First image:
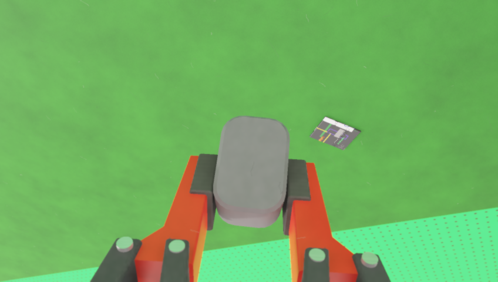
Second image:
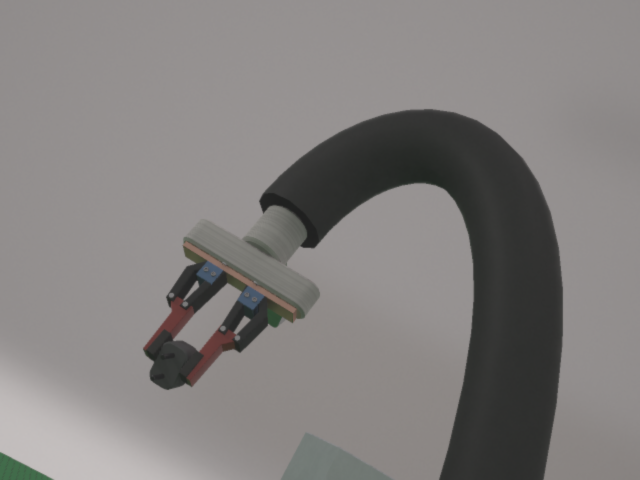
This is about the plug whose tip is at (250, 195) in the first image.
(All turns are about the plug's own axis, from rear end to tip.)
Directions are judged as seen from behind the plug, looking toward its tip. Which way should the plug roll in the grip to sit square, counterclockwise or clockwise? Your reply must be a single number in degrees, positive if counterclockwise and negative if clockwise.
3

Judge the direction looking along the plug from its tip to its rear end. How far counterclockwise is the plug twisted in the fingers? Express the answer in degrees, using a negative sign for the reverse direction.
3

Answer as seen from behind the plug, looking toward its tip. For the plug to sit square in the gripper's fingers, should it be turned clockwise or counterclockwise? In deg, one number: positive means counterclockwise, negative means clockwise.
3
